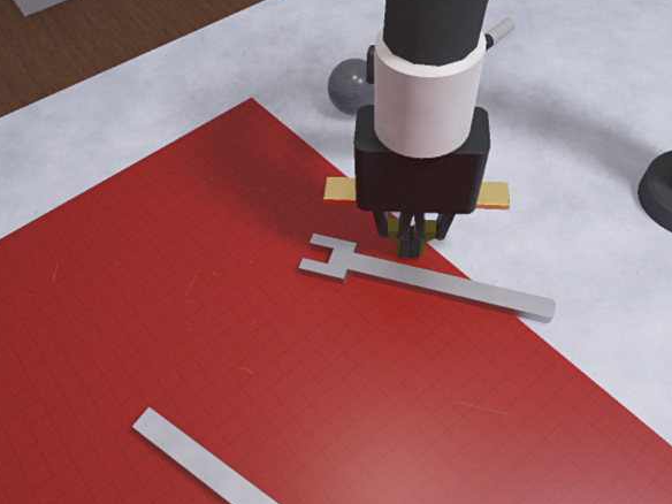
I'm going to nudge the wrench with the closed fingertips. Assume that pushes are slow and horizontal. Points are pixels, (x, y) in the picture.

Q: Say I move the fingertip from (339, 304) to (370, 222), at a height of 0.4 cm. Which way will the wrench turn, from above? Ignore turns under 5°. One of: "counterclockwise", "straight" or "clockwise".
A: clockwise
